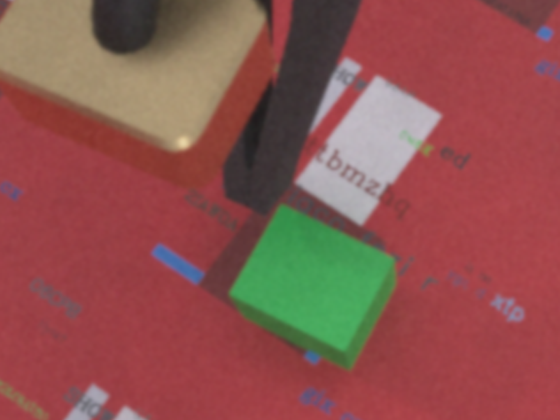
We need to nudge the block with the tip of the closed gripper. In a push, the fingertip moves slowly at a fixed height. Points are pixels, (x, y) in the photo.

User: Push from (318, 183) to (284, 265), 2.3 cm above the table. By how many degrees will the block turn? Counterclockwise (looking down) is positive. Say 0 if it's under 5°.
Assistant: 28
